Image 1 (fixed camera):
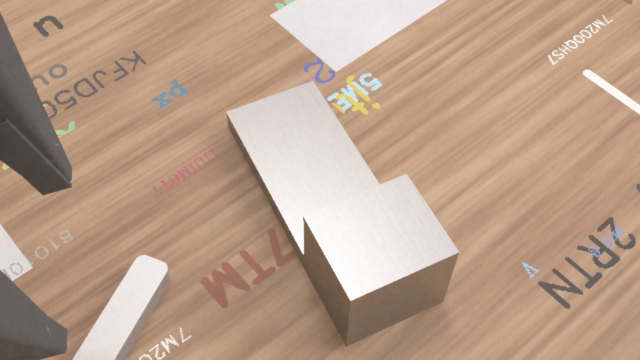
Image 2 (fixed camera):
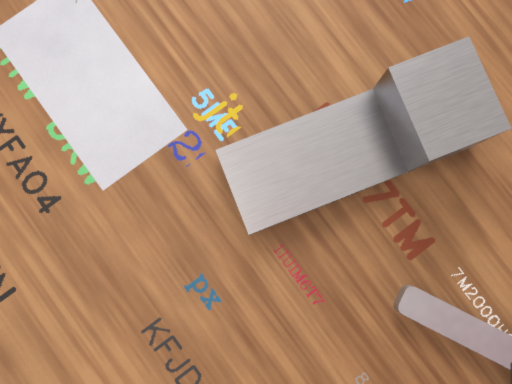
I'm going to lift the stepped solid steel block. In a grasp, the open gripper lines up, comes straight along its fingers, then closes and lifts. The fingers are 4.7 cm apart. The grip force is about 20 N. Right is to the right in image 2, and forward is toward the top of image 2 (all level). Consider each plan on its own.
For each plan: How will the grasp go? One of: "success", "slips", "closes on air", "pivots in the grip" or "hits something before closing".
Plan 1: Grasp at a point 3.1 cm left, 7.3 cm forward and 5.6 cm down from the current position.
slips
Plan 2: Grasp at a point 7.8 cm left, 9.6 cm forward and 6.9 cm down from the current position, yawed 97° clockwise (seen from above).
closes on air
